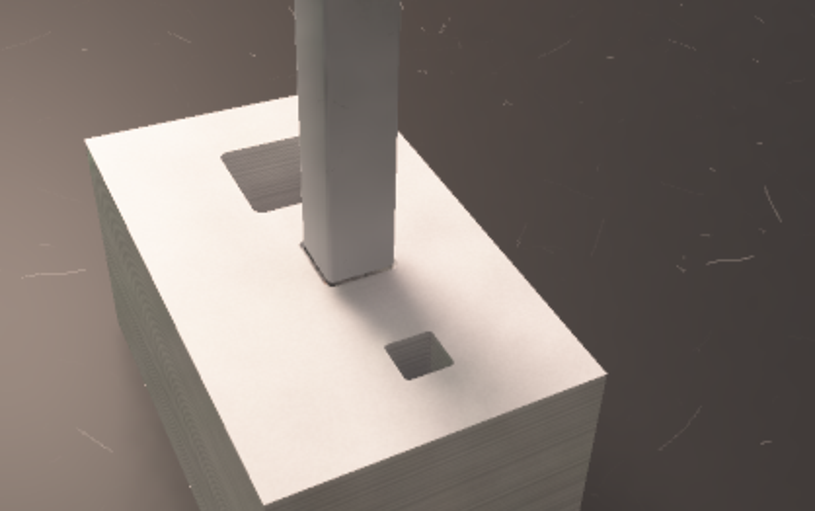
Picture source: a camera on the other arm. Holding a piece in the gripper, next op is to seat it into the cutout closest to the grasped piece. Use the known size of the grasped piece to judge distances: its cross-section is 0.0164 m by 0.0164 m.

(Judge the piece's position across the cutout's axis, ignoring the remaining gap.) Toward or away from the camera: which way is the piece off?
Toward the camera
